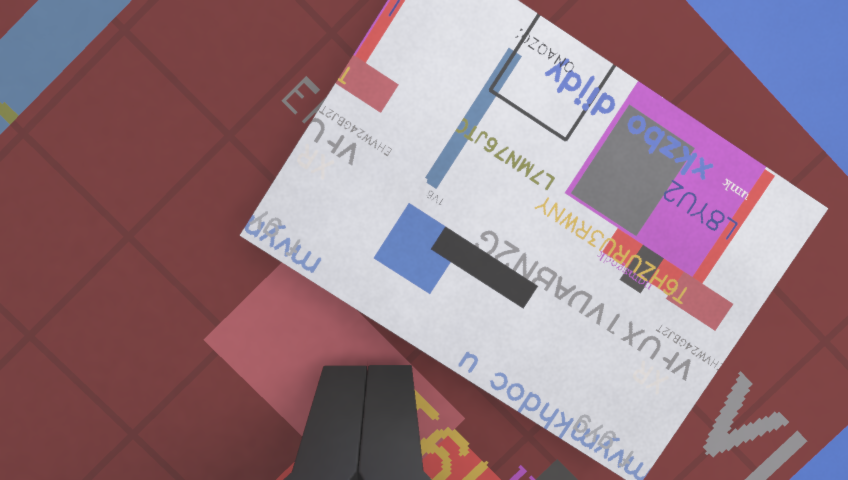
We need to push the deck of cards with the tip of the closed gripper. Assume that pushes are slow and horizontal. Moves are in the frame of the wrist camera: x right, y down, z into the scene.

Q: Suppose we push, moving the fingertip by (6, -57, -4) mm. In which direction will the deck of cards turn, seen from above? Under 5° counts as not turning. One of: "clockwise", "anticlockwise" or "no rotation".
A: clockwise

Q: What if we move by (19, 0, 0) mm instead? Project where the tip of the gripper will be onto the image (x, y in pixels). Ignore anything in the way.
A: (456, 396)
